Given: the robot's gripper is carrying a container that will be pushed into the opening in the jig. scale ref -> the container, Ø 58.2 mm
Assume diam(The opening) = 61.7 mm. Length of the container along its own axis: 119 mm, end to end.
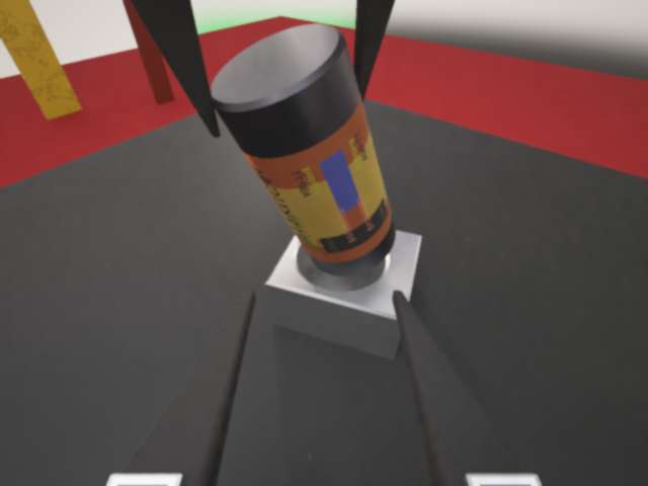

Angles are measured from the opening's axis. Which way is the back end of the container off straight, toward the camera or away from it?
Toward the camera, by 11°.
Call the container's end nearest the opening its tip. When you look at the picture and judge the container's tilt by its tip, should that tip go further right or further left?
The tip should go further left.
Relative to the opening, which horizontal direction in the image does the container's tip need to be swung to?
Left
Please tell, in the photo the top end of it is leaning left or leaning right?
left
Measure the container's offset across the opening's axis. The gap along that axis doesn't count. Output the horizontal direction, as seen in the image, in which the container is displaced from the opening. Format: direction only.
right
